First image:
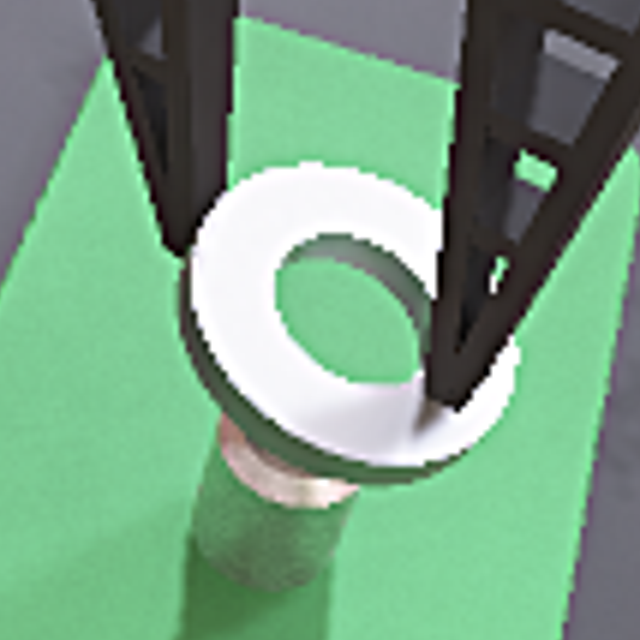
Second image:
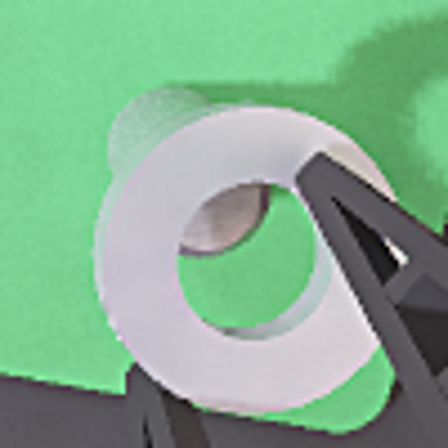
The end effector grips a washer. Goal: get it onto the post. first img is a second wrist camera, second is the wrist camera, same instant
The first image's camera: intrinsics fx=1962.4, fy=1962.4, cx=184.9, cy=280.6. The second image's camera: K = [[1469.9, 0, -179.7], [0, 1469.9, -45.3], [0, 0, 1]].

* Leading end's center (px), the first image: (338, 333)
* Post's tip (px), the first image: (300, 426)
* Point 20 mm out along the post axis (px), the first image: (343, 306)
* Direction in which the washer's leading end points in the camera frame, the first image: [-0.33, 0.54, 0.77]
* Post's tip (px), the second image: (209, 202)
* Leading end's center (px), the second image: (240, 250)
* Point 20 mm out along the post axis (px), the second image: (264, 278)
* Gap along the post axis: 0.0146 m
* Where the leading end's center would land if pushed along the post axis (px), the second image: (202, 197)
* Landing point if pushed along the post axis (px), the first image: (306, 419)

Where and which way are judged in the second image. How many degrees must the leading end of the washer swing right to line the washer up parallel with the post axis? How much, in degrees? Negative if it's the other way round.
2

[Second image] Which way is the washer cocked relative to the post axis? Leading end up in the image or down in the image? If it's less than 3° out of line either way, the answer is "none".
Down

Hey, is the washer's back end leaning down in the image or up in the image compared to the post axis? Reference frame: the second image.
Up

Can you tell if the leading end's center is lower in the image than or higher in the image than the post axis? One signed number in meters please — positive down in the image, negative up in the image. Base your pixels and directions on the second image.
-0.0006
